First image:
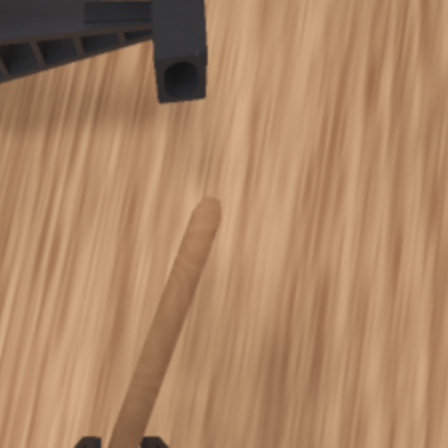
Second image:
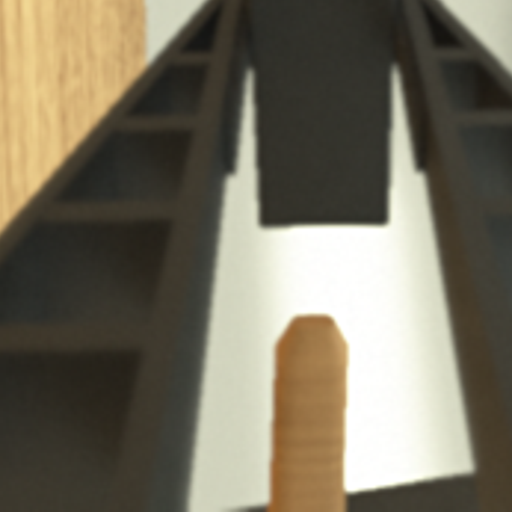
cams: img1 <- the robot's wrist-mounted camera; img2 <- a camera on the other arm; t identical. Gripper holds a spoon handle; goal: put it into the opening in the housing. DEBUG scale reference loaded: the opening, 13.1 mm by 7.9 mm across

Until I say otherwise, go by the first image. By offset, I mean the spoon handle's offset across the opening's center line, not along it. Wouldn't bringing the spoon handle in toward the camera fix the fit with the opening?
Yes

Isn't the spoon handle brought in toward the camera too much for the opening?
No

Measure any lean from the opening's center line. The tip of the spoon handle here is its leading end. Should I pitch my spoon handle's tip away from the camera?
Yes.

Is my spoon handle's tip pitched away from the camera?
No.

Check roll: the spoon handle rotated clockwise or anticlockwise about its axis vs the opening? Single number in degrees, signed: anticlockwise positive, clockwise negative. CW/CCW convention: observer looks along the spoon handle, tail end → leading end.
-8

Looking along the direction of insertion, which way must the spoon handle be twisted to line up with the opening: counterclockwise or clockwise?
counterclockwise

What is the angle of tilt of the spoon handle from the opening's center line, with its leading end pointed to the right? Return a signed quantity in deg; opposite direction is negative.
22

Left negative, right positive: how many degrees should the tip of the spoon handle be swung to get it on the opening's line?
-22°
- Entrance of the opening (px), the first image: (181, 80)
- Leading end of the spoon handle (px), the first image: (211, 202)
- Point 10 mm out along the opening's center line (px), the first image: (183, 119)
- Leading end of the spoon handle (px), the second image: (313, 320)
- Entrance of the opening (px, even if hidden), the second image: (323, 194)
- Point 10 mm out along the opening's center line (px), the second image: (324, 249)
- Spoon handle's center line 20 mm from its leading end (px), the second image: (308, 452)
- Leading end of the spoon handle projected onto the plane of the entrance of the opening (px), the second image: (310, 164)
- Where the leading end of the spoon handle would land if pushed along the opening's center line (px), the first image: (204, 82)

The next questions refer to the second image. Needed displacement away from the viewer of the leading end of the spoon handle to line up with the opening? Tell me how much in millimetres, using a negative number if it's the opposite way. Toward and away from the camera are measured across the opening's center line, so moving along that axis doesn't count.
-5

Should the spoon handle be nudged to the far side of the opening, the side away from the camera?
No
